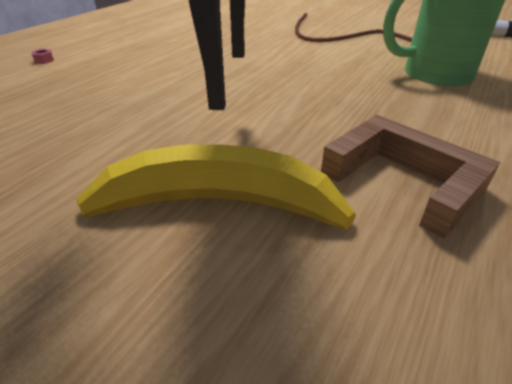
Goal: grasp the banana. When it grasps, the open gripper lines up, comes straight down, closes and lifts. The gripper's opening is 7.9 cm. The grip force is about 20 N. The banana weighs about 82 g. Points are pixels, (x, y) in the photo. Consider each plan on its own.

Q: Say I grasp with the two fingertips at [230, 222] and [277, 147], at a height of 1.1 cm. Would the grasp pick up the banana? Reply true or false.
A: true

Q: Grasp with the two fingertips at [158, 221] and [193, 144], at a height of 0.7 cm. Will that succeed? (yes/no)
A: yes

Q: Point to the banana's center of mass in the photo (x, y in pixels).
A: [217, 179]
